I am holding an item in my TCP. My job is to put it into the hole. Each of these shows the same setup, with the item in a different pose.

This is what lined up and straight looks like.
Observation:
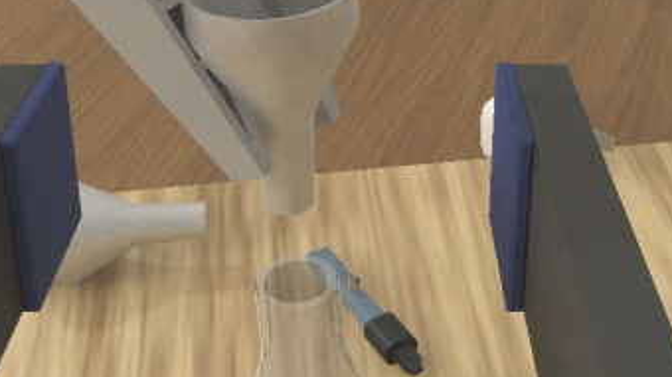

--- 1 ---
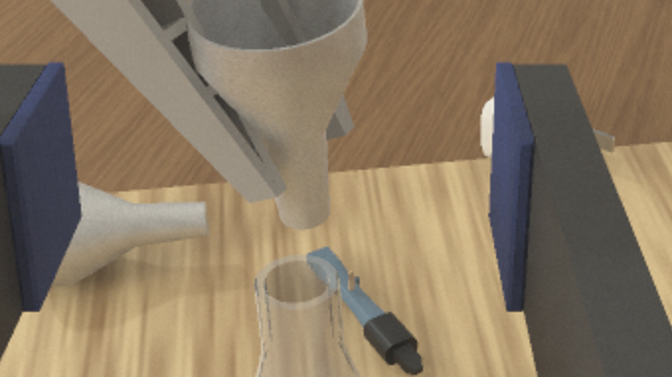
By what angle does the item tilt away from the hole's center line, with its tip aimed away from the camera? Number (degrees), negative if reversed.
3.2
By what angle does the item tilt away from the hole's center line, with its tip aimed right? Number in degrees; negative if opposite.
2.8
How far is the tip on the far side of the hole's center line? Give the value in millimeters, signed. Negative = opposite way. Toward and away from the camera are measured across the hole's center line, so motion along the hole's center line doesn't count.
-1.3
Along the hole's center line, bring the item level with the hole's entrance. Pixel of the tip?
(311, 283)

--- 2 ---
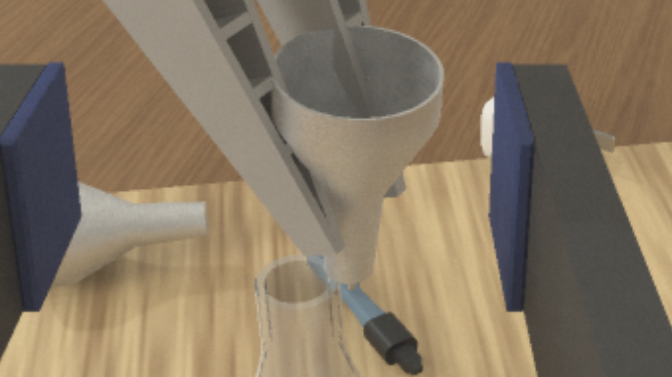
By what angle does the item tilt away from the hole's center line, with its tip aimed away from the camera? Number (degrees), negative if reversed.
3.7
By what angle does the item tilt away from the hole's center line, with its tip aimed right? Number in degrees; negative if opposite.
-4.4
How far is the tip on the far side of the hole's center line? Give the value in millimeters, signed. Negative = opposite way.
-3.0
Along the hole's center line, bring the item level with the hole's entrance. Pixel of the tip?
(350, 284)

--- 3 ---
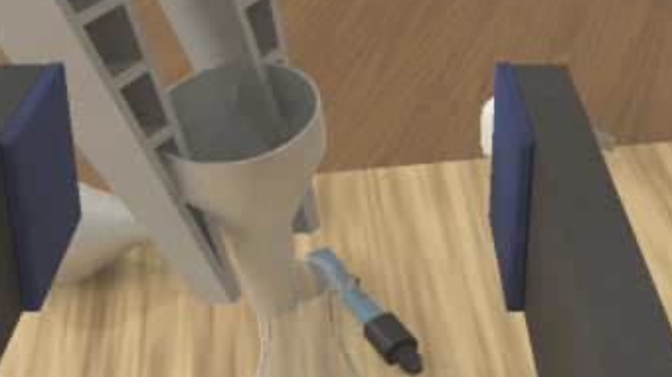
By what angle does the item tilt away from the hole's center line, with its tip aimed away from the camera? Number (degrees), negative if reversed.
4.0
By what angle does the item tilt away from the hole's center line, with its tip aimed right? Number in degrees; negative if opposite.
4.3
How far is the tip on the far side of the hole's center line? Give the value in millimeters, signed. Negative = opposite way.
-6.9
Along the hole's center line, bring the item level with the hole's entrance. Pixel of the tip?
(275, 302)

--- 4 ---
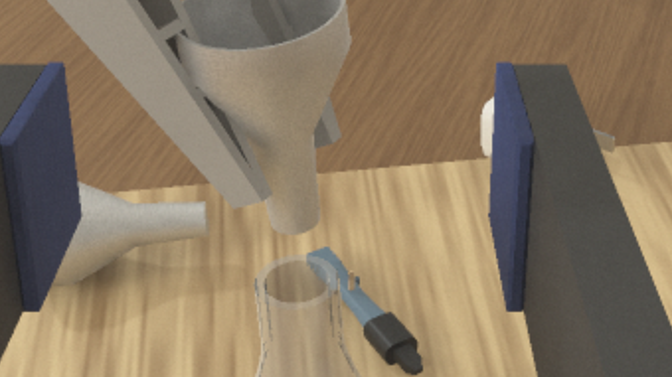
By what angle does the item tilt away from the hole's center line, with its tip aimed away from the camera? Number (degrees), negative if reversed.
0.1
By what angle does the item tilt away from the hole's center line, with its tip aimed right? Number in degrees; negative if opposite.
3.7
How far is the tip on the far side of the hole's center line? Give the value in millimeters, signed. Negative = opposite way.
1.4
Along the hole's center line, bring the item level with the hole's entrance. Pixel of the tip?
(301, 277)

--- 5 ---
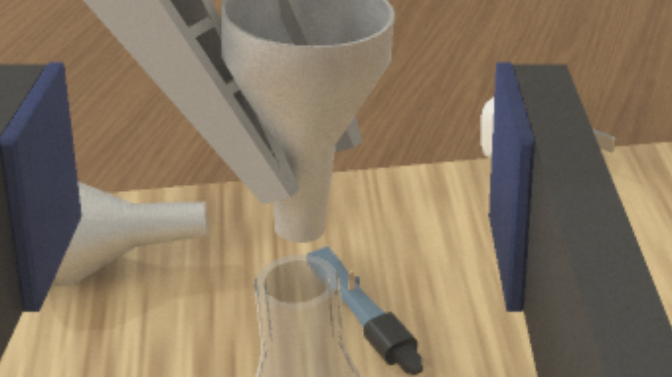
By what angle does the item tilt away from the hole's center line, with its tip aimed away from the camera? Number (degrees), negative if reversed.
-2.3
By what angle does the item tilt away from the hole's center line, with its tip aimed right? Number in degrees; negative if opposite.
-6.0
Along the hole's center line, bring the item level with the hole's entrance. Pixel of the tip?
(304, 280)

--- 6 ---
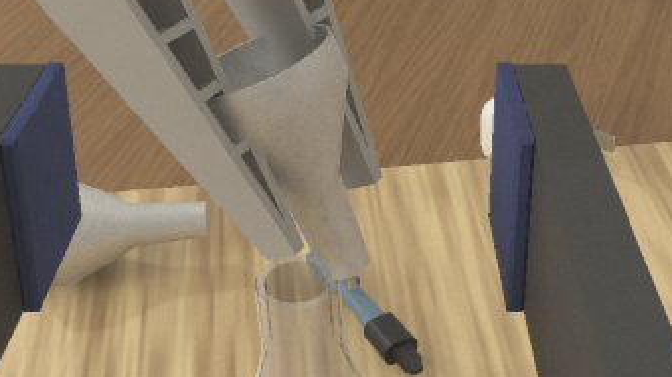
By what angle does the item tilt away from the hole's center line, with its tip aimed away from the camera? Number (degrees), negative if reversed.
-12.2
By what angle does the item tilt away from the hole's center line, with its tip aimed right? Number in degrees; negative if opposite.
17.9
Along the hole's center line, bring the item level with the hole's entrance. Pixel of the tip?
(348, 278)
